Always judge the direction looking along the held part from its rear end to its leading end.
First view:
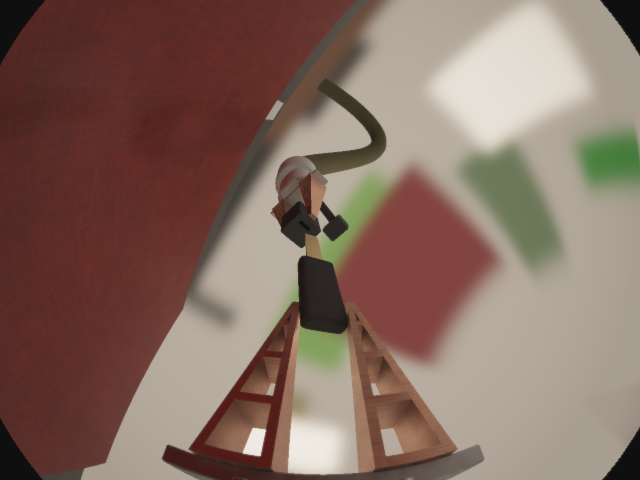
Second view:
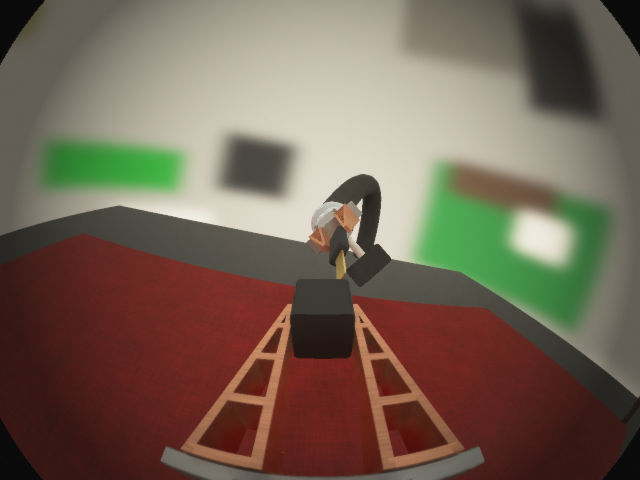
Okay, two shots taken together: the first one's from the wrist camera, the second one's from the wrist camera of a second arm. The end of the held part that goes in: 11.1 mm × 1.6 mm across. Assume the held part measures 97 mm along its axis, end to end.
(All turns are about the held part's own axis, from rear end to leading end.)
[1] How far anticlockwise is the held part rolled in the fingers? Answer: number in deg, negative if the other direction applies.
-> -21

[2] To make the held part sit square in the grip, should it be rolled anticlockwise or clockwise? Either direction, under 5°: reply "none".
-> Anticlockwise

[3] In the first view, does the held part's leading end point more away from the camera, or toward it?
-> Away

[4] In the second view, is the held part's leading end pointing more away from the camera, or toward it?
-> Toward
